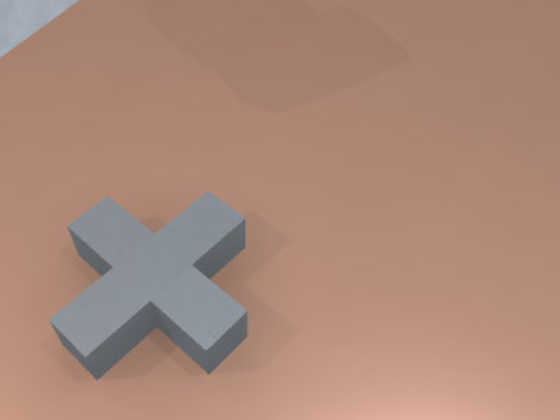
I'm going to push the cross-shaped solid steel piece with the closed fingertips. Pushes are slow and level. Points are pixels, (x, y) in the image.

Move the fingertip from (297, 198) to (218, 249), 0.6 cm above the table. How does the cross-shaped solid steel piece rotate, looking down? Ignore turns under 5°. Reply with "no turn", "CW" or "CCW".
no turn
